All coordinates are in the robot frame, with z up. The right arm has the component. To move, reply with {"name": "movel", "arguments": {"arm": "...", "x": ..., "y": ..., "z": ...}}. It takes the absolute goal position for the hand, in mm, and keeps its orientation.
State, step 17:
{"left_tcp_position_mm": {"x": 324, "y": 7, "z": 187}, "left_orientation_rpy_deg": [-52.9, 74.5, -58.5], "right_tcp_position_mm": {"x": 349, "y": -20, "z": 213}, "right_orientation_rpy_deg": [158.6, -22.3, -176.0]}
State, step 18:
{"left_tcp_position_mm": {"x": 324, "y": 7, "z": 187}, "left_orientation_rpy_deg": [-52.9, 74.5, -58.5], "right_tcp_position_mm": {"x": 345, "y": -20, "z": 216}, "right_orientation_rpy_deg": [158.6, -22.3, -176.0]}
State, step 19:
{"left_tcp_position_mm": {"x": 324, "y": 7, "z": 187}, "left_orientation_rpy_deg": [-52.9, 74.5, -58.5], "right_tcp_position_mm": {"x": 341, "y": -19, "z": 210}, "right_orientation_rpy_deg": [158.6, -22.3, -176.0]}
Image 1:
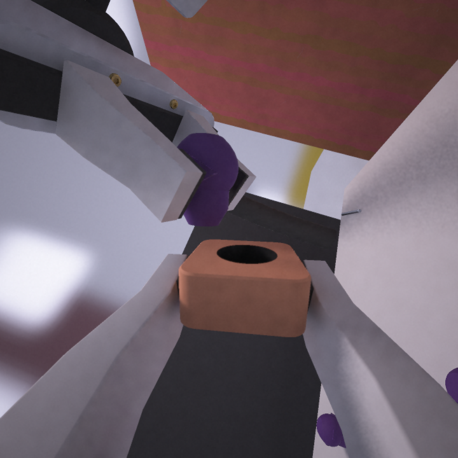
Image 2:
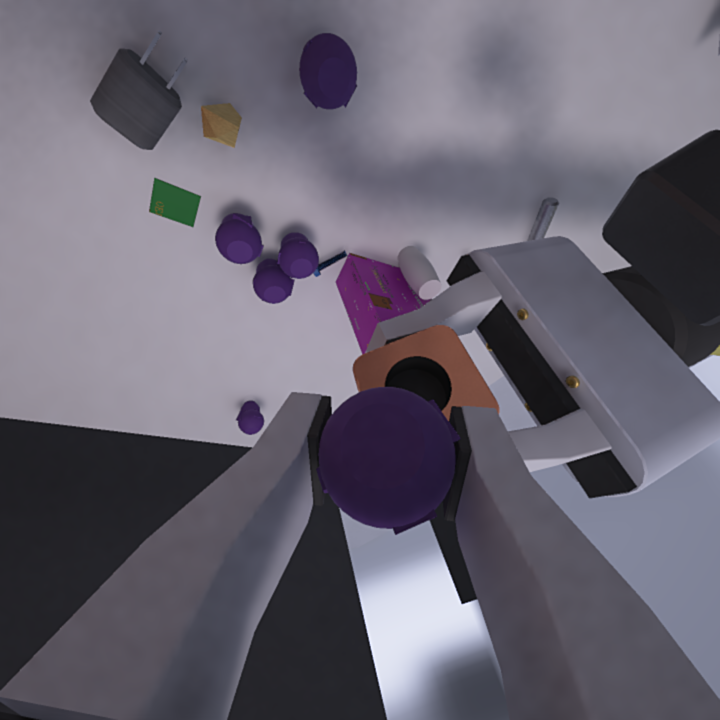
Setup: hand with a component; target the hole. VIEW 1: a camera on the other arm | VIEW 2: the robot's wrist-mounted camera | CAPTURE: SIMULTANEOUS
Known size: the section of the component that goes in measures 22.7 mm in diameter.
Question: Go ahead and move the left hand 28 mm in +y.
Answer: {"name": "movel", "arguments": {"arm": "left", "x": 324, "y": 35, "z": 187}}
